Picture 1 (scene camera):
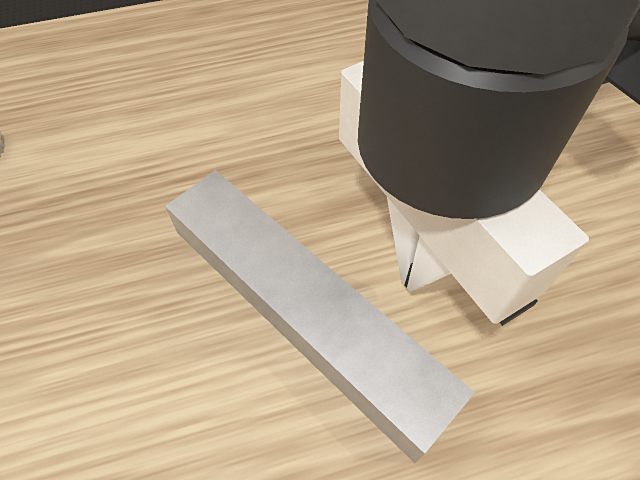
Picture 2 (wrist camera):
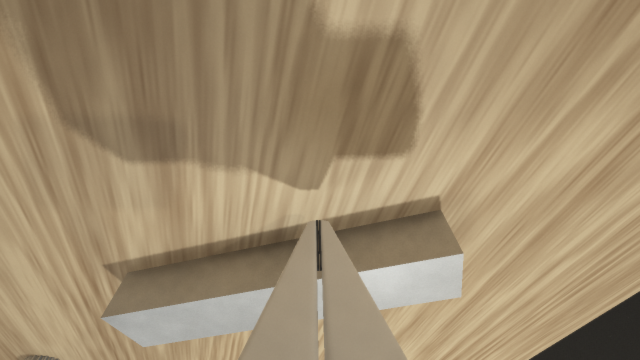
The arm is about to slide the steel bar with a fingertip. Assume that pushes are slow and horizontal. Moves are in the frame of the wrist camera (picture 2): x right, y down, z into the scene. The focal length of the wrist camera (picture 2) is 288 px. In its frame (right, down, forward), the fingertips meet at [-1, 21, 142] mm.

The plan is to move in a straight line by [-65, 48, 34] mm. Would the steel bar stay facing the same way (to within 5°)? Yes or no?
No

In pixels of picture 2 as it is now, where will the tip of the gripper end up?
[213, 291]

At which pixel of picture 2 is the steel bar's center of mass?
[280, 283]

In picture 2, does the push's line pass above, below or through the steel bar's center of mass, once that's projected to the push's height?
Above it
